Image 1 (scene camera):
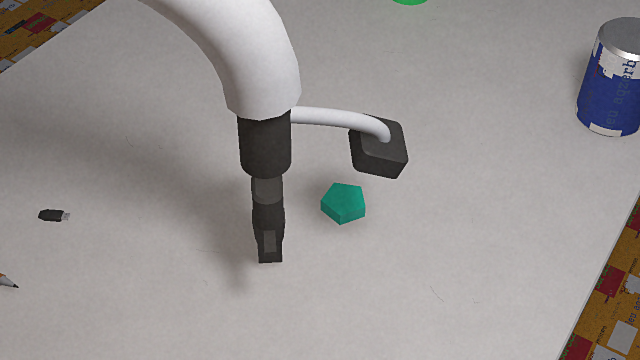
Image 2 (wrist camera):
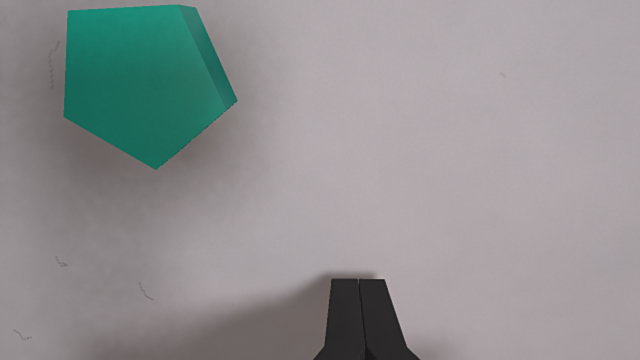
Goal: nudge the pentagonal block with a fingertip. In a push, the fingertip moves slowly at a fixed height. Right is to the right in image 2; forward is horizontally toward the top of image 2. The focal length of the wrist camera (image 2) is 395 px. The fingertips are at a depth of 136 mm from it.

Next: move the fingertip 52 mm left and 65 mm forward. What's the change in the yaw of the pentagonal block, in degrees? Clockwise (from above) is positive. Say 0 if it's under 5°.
0

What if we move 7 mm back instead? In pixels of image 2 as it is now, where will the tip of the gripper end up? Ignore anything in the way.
(356, 322)
